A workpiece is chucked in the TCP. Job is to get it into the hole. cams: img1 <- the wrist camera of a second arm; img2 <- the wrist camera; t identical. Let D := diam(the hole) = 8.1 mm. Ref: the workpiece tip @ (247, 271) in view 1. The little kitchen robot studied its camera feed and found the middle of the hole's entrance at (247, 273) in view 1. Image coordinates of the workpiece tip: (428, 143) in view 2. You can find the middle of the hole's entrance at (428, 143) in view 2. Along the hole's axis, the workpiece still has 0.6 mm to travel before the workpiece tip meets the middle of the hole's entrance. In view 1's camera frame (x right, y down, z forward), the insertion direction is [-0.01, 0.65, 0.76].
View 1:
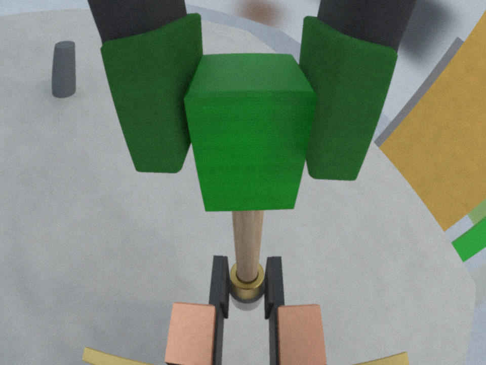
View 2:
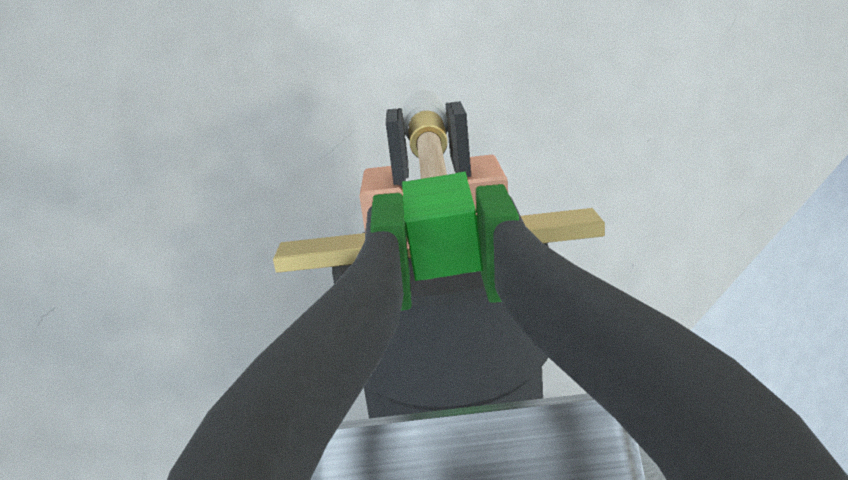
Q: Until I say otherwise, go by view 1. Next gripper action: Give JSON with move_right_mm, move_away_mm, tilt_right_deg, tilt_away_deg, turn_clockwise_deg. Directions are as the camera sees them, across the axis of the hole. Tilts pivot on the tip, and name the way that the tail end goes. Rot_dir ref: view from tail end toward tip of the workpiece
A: {"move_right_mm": 0.0, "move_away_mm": -0.4, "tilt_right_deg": 0, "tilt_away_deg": -2, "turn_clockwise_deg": 0}
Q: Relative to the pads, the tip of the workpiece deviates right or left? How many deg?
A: right, 0.5 deg
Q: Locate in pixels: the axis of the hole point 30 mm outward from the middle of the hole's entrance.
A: (247, 232)
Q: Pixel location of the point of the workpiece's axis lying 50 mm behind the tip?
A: (248, 167)
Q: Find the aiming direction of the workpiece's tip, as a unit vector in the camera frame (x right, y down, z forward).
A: [0.00, 0.68, 0.74]
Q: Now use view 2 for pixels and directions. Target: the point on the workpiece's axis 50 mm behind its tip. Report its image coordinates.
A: (439, 210)
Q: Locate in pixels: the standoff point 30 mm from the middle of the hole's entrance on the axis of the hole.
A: (434, 183)
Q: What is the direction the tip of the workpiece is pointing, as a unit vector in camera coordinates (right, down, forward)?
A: [-0.04, -0.46, 0.89]
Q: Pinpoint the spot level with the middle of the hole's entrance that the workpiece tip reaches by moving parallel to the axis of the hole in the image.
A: (428, 142)
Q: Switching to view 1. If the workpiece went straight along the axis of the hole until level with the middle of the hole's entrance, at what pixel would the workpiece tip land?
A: (247, 272)
